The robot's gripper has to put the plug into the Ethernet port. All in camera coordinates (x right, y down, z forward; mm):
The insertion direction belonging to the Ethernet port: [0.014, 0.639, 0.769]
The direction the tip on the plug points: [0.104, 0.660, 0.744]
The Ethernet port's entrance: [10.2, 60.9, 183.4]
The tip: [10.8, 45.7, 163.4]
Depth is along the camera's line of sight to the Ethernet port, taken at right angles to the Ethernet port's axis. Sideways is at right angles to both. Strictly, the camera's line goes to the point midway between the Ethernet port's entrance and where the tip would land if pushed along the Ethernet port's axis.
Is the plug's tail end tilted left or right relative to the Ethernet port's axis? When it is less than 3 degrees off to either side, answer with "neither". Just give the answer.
left

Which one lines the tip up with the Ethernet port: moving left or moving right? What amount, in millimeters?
left, 1.0 mm

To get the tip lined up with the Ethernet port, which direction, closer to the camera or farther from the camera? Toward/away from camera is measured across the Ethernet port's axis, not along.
farther

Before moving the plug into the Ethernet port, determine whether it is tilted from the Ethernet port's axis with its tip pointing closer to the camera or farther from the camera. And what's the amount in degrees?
closer, 1 degree
